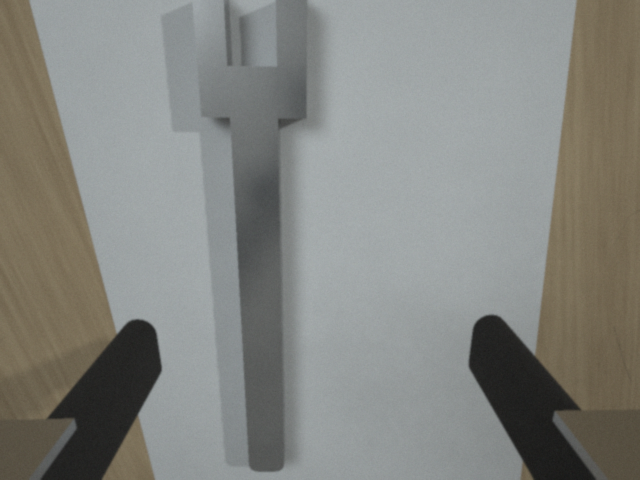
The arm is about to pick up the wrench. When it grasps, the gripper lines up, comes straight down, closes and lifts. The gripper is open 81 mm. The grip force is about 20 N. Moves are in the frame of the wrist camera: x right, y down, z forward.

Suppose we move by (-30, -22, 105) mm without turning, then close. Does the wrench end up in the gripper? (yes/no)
yes
